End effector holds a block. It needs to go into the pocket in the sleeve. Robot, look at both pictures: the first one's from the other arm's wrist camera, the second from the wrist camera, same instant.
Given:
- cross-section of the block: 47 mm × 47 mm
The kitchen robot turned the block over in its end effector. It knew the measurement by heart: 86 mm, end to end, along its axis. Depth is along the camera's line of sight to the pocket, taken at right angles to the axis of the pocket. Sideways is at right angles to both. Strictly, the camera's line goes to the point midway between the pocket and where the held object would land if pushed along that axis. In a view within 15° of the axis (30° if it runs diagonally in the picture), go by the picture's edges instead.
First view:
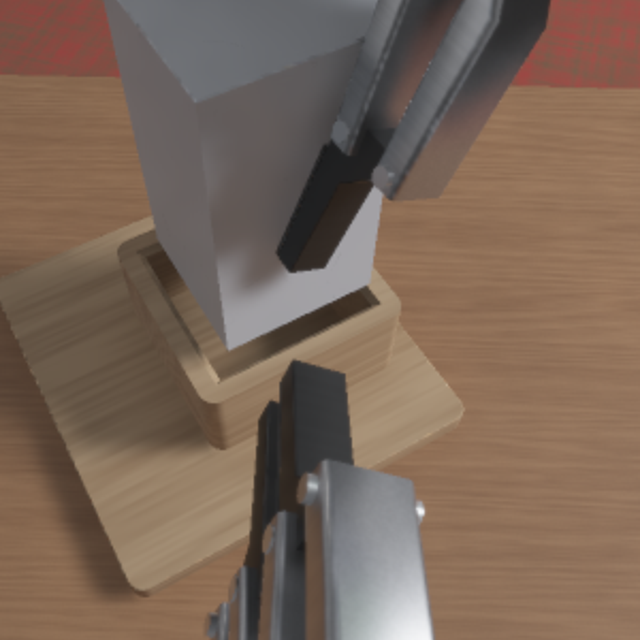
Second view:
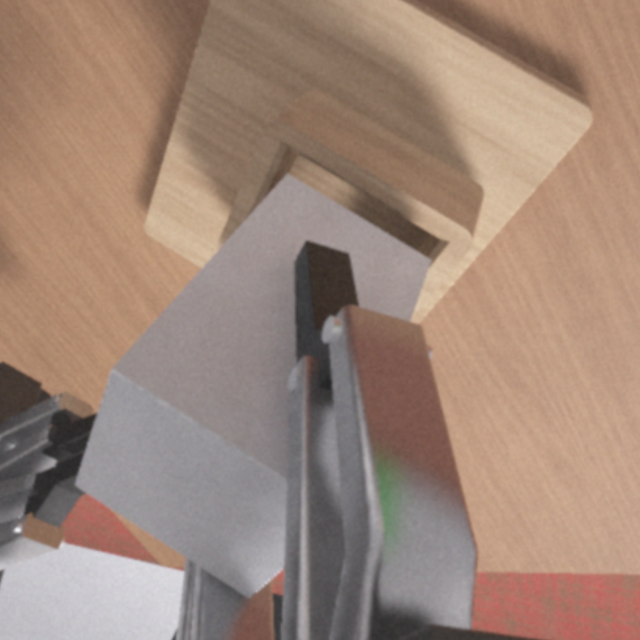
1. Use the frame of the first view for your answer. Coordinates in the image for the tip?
(261, 261)
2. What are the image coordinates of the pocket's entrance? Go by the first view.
(255, 277)
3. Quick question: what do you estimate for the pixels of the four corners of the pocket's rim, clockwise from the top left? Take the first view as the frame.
(144, 253), (286, 192), (372, 302), (219, 376)
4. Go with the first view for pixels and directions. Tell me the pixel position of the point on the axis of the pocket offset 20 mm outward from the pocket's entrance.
(252, 233)
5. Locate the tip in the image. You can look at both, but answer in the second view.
(323, 272)
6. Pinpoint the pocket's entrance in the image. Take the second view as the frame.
(323, 258)
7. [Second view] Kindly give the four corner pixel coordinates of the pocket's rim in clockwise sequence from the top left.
(284, 150), (440, 242), (356, 349), (228, 271)
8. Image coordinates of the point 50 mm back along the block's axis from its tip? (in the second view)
(259, 379)
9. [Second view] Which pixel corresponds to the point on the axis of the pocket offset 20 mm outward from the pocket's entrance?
(302, 293)
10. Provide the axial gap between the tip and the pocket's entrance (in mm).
6.2 mm
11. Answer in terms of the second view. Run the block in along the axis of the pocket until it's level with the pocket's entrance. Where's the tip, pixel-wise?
(329, 262)
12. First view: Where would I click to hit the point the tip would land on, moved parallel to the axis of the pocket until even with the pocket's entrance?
(262, 274)
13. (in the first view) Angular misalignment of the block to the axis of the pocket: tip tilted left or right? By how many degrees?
0°
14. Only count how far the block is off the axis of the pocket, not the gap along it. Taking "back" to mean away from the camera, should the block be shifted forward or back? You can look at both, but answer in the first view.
forward
